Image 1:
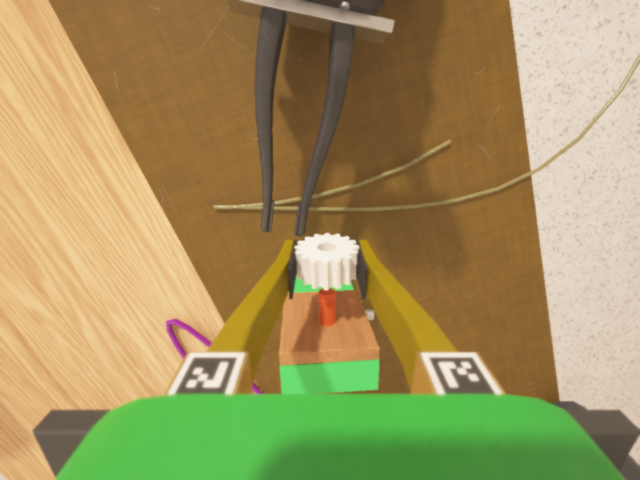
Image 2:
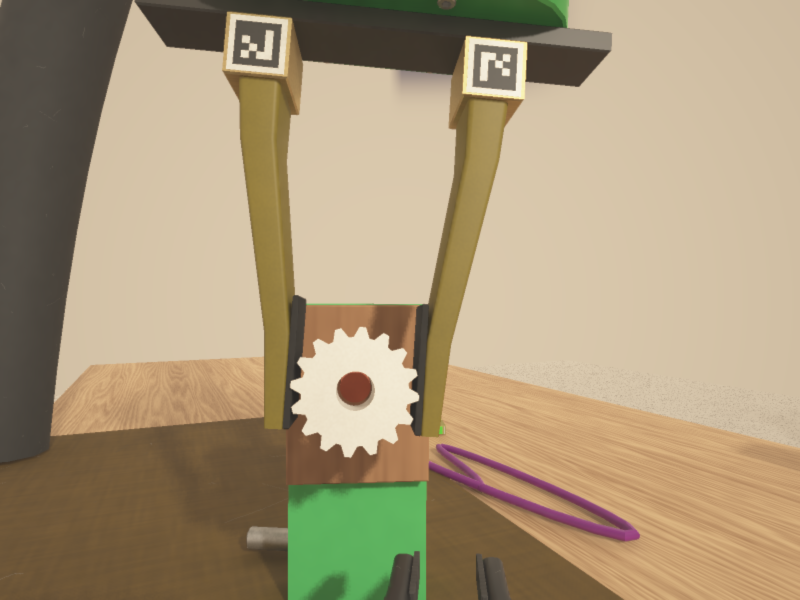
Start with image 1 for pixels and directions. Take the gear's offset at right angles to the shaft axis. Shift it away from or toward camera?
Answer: Away
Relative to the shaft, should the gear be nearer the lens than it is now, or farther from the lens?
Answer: Farther
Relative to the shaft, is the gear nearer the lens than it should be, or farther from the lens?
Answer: Nearer
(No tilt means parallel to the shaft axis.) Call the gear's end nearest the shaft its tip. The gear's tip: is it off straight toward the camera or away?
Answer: Away, by 8°.
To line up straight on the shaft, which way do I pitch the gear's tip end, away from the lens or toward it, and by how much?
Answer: Toward the lens, 8°
